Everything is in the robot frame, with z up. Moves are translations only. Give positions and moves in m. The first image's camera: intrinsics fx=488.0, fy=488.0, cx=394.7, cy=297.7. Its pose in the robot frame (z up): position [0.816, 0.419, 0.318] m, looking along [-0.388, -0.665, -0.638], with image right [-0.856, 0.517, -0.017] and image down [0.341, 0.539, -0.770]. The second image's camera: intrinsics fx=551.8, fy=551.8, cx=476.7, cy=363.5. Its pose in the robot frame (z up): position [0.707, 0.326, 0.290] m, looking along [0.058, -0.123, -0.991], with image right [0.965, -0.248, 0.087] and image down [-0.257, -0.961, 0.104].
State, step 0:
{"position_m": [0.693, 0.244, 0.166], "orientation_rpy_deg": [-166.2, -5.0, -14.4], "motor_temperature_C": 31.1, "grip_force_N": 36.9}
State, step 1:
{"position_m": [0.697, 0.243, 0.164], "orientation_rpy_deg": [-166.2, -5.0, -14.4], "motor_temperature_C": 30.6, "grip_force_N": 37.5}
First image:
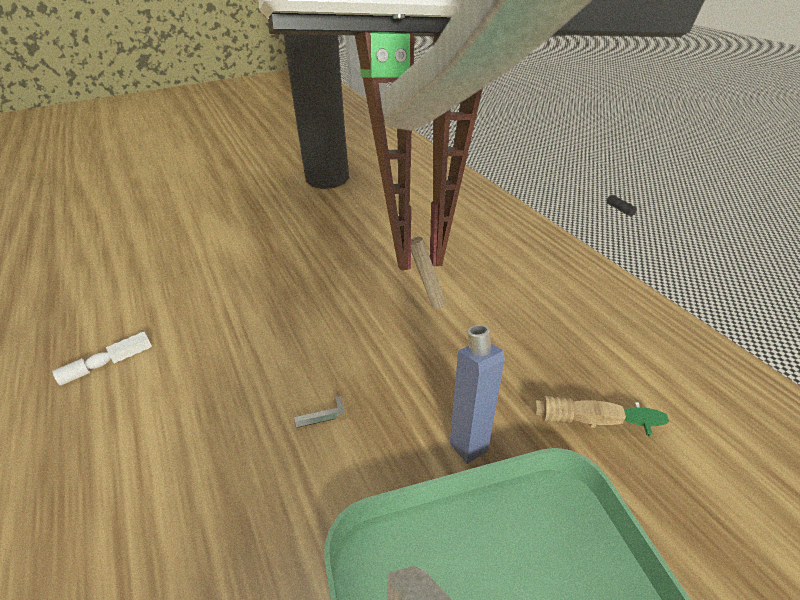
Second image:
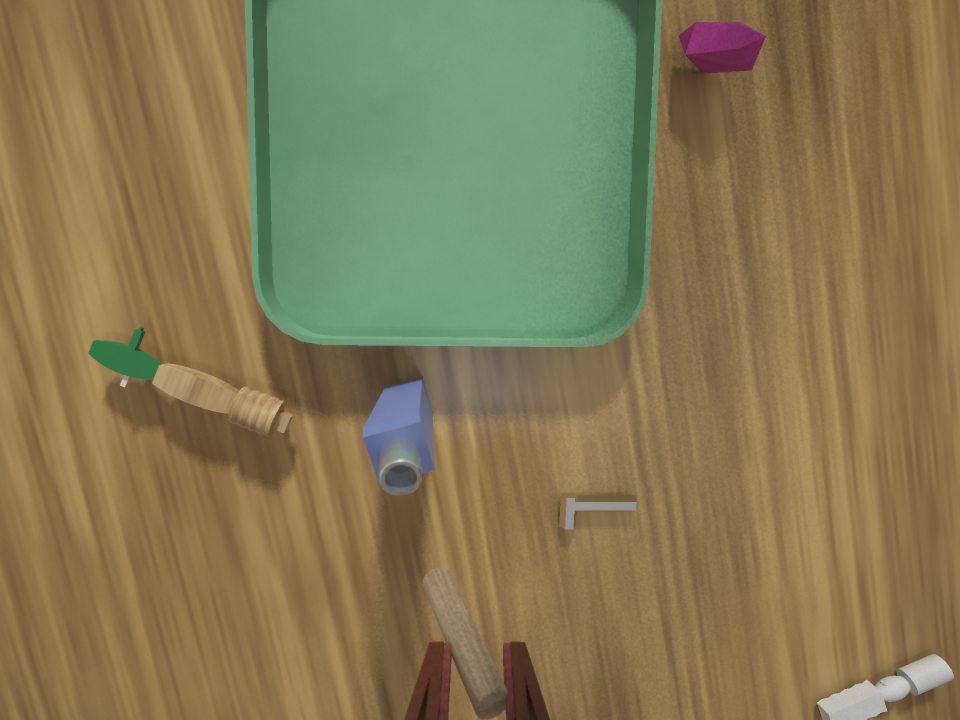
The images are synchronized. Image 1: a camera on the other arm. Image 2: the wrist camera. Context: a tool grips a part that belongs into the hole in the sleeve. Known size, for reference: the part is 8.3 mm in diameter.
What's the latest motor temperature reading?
30.6 C

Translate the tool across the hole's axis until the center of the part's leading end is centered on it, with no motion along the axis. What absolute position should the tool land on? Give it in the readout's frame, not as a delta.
[0.696, 0.275, 0.174]
